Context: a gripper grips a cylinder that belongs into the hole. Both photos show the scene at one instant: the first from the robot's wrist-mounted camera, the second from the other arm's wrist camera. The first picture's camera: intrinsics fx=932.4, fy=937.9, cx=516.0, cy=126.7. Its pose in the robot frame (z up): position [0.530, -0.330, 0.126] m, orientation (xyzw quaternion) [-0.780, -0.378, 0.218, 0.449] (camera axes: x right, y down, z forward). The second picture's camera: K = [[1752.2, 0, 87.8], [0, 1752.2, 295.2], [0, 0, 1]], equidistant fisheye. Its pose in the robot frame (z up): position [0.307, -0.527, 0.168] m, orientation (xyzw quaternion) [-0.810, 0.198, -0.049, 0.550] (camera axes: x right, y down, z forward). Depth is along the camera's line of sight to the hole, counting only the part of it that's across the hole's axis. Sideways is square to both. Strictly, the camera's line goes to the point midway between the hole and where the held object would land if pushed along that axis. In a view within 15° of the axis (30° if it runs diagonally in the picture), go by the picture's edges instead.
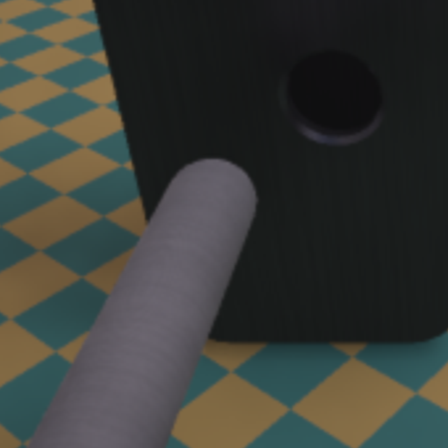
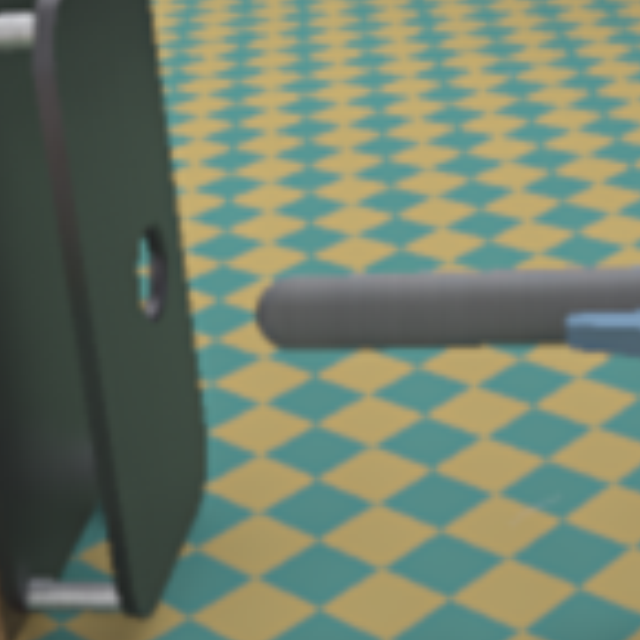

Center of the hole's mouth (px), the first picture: (332, 98)
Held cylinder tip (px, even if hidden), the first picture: (222, 179)
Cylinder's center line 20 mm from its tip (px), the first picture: (182, 266)
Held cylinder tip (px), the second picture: (256, 315)
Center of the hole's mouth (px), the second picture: (154, 271)
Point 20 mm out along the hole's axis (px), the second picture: (269, 269)
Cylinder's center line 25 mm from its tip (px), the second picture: (410, 311)
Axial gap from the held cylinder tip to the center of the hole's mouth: 20.0 mm
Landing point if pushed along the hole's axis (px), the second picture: (137, 316)
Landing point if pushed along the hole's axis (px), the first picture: (255, 111)
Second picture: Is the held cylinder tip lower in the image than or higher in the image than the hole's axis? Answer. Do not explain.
Lower
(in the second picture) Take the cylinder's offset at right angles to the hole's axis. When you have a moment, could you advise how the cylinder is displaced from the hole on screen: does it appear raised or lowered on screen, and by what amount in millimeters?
Lowered, 7.4 mm
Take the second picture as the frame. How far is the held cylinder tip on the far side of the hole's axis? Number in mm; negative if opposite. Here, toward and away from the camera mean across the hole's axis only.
-10.7
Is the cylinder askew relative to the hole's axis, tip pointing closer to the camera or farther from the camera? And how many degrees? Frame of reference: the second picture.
1° closer
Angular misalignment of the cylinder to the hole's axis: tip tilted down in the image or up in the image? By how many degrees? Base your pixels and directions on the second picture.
1° down
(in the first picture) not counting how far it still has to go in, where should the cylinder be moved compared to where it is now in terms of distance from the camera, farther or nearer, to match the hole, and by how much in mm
nearer, 7.9 mm
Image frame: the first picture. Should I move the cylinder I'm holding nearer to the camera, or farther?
I should move it nearer.
